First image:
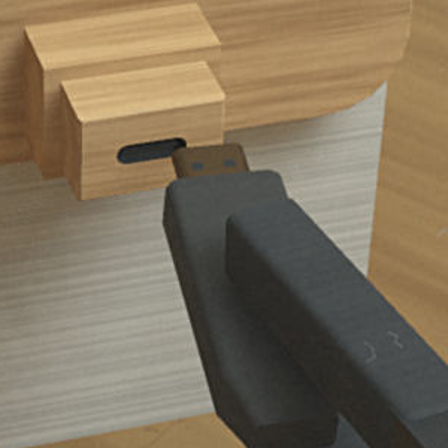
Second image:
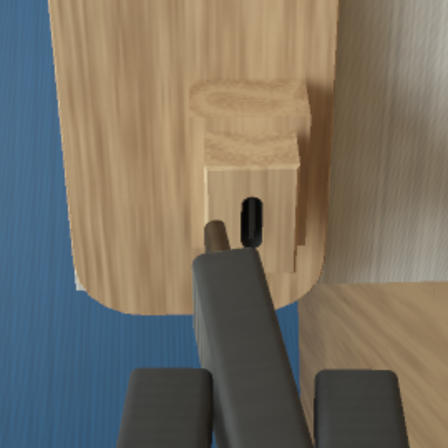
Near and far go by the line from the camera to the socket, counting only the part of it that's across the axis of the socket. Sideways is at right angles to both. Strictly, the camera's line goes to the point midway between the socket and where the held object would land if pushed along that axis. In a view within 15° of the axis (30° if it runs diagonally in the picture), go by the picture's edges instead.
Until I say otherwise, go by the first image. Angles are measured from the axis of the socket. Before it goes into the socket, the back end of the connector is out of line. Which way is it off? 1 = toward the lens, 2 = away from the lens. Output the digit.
2
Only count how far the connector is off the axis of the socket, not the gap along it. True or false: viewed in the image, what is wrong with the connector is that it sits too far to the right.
True
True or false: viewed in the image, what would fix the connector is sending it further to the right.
False
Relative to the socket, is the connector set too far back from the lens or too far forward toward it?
Too far forward toward the lens, 2.8 mm.
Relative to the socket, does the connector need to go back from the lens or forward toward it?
Back from the lens, 2.8 mm.
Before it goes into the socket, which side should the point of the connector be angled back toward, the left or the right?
It should be angled back toward the left.
